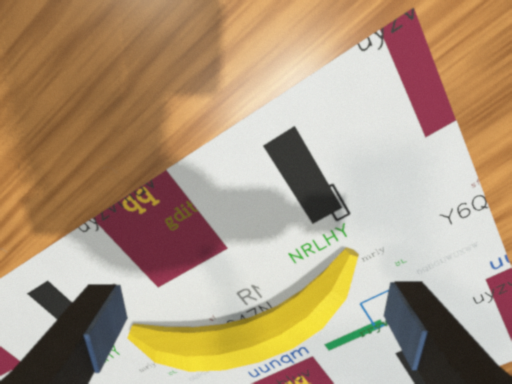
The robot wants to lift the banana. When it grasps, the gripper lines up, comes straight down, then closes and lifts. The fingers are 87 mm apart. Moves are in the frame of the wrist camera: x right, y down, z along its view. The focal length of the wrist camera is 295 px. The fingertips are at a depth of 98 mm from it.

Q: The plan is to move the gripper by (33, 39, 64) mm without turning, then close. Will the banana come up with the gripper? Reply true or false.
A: false

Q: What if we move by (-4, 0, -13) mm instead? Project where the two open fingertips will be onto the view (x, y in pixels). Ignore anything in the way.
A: (90, 318) and (392, 315)

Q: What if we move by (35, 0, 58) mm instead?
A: (240, 260) and (404, 259)
